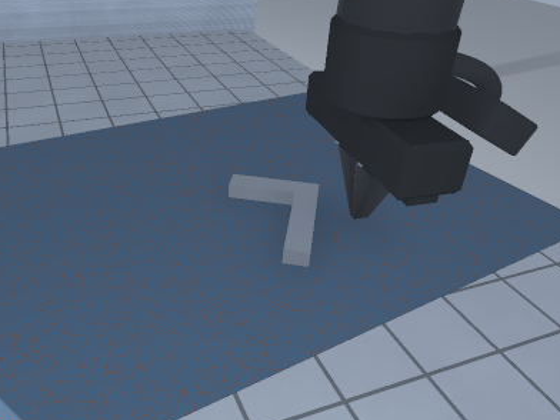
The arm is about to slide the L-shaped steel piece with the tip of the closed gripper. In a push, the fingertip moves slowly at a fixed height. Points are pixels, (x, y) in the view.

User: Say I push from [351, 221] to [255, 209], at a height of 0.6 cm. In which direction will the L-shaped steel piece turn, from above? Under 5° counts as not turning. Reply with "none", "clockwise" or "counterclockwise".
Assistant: clockwise
